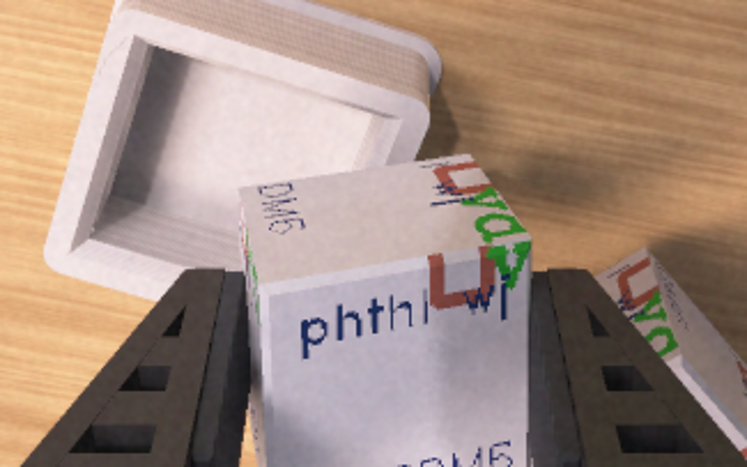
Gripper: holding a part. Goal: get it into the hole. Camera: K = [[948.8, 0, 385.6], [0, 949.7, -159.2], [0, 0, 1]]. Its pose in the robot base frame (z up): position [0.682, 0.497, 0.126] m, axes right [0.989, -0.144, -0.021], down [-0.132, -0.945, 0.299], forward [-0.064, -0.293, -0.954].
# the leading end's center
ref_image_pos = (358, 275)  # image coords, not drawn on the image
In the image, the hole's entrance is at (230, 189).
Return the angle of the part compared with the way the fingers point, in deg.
21 degrees
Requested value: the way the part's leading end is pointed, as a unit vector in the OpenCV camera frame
[-0.26, -0.14, 0.96]
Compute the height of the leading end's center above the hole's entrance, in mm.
8 mm
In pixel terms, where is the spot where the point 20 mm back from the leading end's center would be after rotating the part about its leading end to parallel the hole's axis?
(349, 404)
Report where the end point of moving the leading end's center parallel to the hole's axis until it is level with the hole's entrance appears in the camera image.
(361, 232)
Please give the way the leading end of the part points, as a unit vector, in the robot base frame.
[-0.29, -0.11, -0.95]
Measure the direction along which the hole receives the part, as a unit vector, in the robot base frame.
[0.00, 0.00, -1.00]
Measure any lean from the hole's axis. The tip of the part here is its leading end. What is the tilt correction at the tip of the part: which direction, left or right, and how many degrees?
Right, 14°
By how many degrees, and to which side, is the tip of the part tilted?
14° to the left
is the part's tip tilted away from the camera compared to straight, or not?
yes
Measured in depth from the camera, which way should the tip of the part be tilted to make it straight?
Toward the camera
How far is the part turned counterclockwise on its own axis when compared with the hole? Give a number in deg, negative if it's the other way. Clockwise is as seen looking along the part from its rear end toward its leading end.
19
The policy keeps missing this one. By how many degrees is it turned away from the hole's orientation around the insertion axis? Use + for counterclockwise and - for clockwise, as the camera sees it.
19°
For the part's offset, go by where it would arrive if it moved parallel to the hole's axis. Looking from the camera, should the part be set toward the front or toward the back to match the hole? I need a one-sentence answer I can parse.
It should be set toward the front.
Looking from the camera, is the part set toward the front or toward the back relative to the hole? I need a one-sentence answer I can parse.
It is set toward the back.
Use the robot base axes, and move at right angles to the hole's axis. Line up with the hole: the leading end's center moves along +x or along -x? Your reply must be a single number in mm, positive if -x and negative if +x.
17
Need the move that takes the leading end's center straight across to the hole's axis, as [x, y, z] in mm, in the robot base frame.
[-17.1, 9.6, 0.0]
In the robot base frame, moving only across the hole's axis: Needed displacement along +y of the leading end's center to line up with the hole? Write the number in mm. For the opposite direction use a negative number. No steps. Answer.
10
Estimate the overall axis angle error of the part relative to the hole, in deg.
18 degrees
